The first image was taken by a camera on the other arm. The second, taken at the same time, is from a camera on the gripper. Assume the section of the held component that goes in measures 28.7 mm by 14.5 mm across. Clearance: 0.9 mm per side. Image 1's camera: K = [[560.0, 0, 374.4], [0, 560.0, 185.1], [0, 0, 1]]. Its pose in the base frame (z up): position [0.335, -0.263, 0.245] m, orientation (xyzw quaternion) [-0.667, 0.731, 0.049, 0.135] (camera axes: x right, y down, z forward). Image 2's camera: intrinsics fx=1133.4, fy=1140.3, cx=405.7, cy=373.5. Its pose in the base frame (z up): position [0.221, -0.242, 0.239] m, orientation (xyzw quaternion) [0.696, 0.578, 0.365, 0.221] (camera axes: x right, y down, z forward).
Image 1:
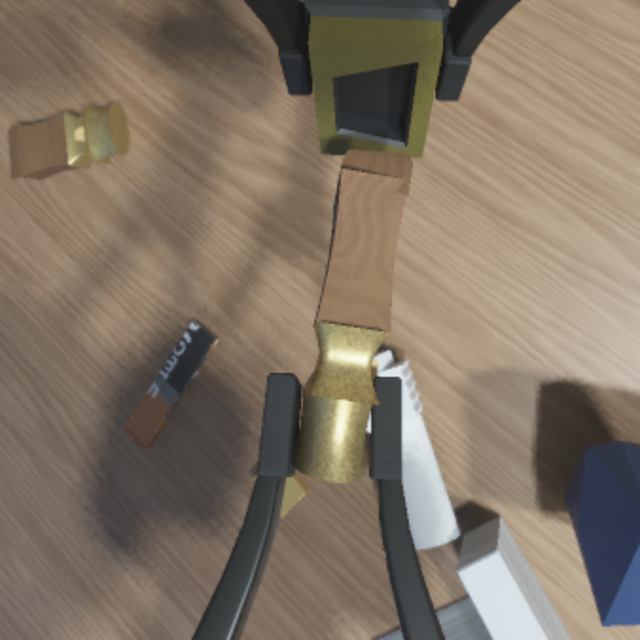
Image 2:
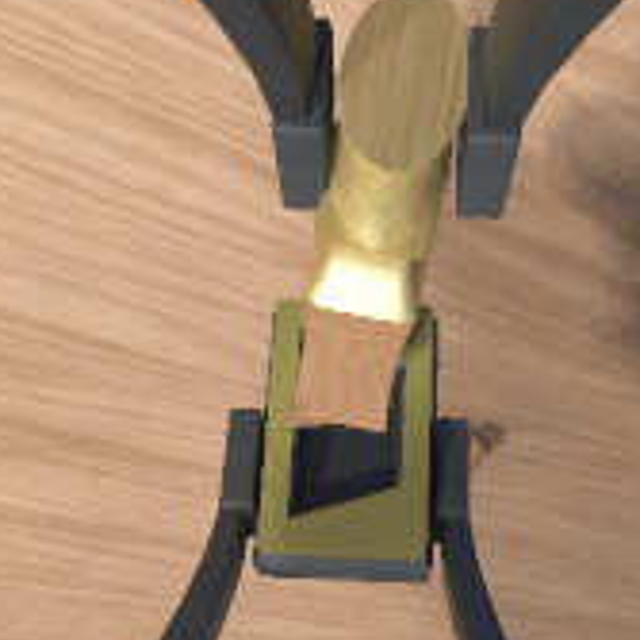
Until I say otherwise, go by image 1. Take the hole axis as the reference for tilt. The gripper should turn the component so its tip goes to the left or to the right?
So the tip goes to the left.
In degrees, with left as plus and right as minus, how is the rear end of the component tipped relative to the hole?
+6°
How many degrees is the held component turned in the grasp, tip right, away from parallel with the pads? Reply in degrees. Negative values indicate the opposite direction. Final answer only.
6
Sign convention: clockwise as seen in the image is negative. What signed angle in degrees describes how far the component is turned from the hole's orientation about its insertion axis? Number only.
-7
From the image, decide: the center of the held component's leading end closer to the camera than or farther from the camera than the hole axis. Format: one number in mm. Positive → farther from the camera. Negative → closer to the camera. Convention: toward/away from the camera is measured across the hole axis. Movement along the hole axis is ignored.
5
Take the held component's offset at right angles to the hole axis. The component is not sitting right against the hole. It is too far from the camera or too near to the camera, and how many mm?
Too far from the camera, by 5 mm.
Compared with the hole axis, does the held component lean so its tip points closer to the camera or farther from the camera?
closer
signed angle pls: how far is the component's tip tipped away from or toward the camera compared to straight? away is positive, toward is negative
-11°
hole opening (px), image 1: (373, 108)
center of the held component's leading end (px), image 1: (372, 166)
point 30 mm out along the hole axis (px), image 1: (369, 224)
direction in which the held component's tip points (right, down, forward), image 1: [0.14, -0.95, 0.29]
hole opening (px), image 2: (348, 420)
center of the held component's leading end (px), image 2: (347, 365)
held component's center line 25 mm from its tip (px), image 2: (366, 274)
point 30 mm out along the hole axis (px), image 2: (345, 359)
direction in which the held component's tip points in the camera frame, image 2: [-0.15, 0.50, 0.85]
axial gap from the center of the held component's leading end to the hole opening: 13 mm
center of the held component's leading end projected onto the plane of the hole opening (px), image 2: (349, 391)
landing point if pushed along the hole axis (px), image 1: (373, 121)
